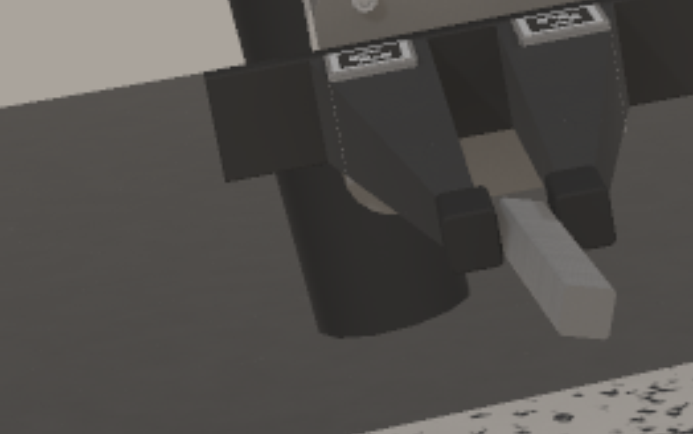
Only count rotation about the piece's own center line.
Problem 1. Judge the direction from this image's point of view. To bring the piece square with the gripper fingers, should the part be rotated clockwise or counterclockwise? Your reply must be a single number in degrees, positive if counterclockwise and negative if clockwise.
+18
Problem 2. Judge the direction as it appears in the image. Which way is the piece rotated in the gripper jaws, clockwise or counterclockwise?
clockwise
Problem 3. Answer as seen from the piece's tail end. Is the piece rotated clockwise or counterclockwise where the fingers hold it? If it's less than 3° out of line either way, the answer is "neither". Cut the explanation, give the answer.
counterclockwise
